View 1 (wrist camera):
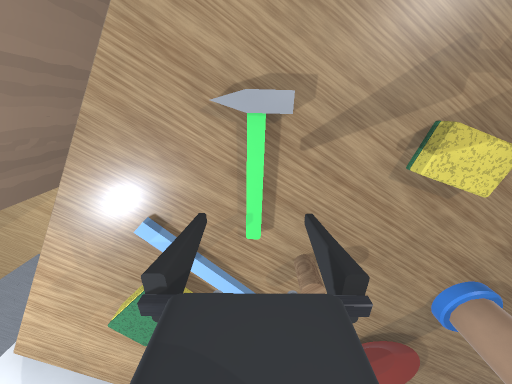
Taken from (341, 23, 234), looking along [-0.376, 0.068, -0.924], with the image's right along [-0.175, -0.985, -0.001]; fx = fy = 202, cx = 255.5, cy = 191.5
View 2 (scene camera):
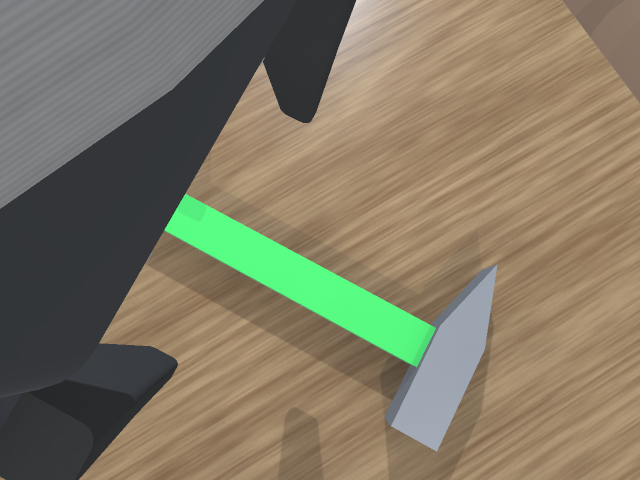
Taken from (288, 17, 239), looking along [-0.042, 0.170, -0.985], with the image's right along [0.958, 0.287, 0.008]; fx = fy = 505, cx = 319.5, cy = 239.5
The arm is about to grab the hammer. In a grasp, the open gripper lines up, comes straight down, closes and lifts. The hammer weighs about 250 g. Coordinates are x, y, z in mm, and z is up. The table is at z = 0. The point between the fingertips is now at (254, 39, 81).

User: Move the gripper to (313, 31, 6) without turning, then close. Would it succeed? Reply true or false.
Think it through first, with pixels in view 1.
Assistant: Open fingertips: (214, 136) and (292, 136)
Their height above the table: 6 mm
Way in: clear.
The fingers overlap it by 9 mm from their tips.
Width at the pads: 19 mm
Once gripped, the pads press on it head-on.
Weight: about 250 g
Center of mass: (259, 111), 25 mm horizontally from the middle of where it's gripped
The pads can hold that.
Answer: true
